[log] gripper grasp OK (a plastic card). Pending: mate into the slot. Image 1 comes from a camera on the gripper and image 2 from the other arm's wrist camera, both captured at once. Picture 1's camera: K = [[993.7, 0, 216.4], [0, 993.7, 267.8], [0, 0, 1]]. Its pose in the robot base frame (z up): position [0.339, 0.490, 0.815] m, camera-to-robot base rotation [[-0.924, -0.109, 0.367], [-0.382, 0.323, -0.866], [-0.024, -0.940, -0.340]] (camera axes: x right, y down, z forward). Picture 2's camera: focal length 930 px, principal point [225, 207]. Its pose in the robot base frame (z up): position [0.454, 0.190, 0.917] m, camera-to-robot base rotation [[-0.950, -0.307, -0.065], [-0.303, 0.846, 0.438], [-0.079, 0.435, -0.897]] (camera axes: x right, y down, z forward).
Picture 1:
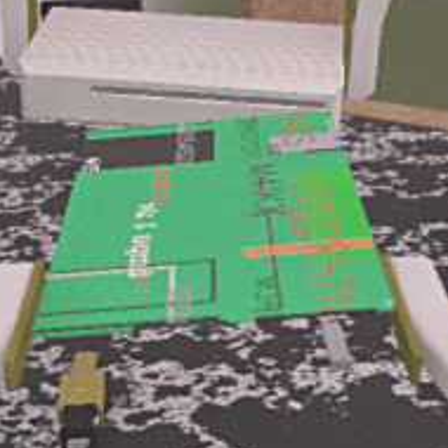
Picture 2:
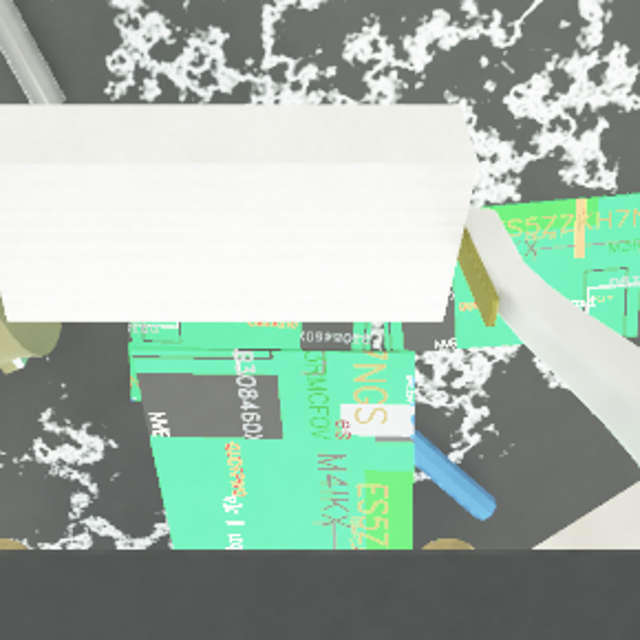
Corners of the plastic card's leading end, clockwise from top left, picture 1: [95, 129], [323, 110], [323, 114], [95, 133]
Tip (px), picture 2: [269, 349]

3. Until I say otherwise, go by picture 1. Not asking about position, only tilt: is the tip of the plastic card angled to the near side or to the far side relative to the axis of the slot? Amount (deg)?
8° to the far side

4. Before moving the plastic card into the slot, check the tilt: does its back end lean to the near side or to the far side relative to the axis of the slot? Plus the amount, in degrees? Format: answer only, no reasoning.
8° to the near side
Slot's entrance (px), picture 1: [207, 97]
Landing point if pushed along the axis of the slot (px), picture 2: [271, 307]
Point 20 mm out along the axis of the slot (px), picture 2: [260, 377]
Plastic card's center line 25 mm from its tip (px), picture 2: [279, 440]

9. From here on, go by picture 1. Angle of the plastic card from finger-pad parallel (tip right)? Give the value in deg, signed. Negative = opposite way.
0

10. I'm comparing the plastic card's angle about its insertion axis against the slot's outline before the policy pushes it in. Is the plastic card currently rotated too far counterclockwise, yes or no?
Yes.
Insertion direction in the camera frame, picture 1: [0.09, -0.57, 0.81]
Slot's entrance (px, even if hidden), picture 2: [263, 308]
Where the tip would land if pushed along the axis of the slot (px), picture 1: [214, 98]
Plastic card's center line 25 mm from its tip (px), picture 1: [210, 164]
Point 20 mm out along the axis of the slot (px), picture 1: [198, 137]
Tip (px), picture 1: [209, 121]

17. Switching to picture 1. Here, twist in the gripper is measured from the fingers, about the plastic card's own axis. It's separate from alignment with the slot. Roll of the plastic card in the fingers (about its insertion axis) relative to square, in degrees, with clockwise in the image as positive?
-4°

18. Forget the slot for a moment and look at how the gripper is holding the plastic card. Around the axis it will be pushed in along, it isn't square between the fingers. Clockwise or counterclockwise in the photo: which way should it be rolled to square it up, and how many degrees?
clockwise, 4 degrees

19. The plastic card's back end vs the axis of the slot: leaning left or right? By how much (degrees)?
5° right

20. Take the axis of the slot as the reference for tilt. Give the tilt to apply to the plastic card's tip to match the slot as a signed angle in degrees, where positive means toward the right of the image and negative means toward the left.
+5°
